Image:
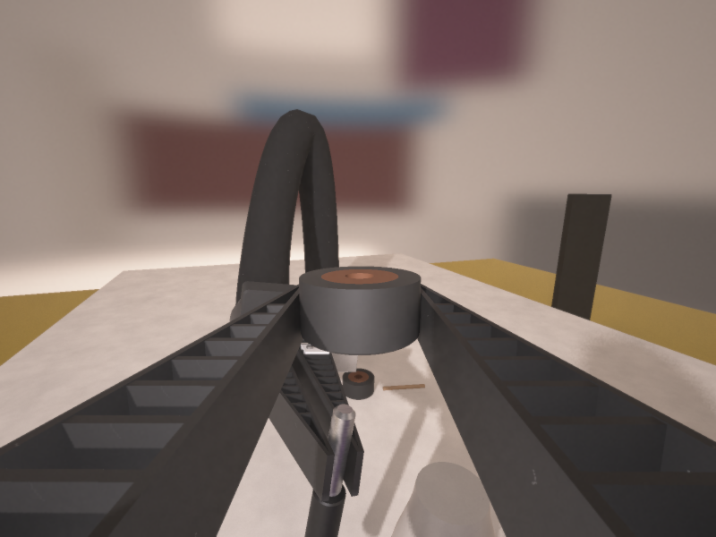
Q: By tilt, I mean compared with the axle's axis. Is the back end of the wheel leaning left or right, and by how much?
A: Left, 10.4°
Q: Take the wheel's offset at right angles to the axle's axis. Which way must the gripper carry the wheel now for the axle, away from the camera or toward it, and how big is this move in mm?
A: Away from the camera, 6 mm.
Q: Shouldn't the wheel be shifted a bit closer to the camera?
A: No
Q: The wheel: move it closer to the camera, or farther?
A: Farther
